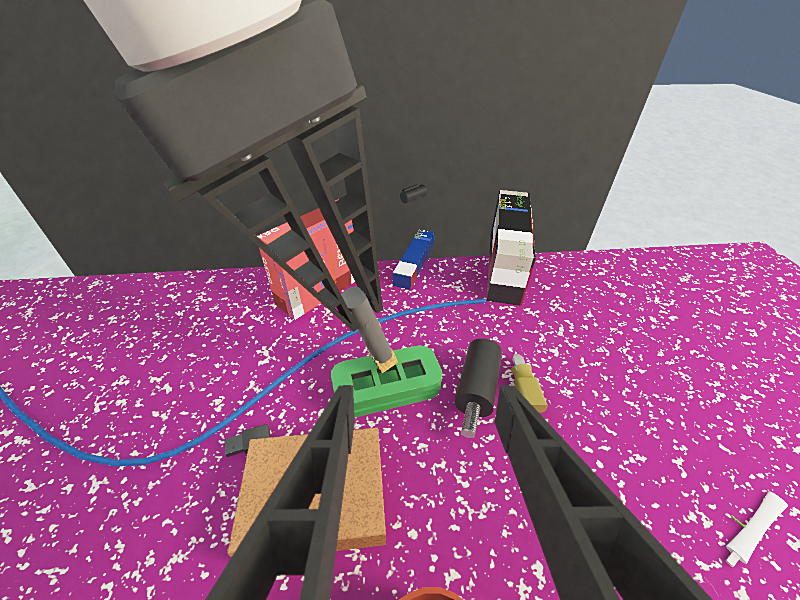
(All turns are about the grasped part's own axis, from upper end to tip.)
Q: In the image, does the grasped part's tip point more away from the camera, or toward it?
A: Away
